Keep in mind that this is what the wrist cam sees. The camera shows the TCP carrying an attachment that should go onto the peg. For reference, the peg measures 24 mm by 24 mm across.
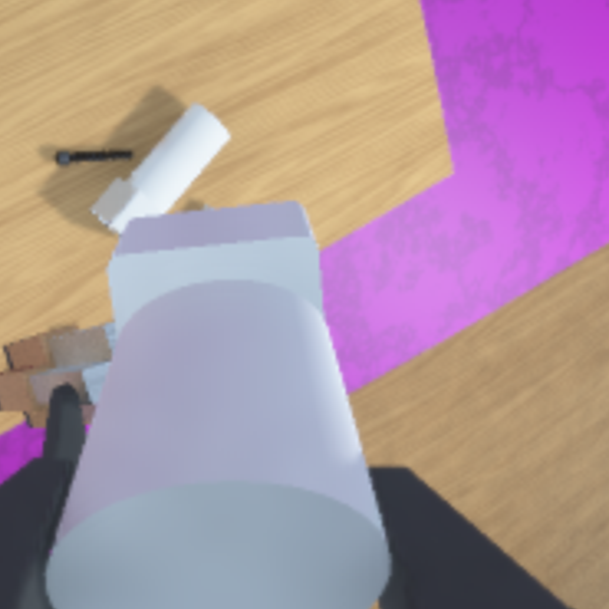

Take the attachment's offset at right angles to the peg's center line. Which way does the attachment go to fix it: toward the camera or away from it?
Away from the camera, 2 mm.
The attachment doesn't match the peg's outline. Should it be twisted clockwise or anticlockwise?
anticlockwise
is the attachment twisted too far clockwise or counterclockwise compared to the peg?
clockwise
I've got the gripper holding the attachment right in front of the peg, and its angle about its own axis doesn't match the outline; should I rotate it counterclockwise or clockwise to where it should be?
Rotate it 7.8° counterclockwise.
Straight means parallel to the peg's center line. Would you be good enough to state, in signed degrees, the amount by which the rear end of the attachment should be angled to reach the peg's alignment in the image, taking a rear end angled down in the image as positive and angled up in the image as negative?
-18.9°
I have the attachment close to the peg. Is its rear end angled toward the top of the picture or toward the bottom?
Bottom
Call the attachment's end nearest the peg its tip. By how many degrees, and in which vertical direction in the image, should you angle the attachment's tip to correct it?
18.9° down
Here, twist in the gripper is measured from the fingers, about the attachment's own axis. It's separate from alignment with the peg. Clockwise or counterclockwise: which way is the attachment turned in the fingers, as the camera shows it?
counterclockwise
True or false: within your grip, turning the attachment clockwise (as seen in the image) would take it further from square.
False
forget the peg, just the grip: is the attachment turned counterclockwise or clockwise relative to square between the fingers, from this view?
counterclockwise
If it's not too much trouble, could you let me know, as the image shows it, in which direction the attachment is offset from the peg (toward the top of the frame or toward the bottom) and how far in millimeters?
Toward the top of the frame, 11 mm
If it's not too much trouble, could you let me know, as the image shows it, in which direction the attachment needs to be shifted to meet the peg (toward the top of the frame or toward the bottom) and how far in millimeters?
Toward the bottom of the frame, 11 mm
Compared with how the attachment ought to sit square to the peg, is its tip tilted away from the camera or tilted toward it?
Away from the camera
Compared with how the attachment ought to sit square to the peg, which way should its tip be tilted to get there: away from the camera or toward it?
Toward it
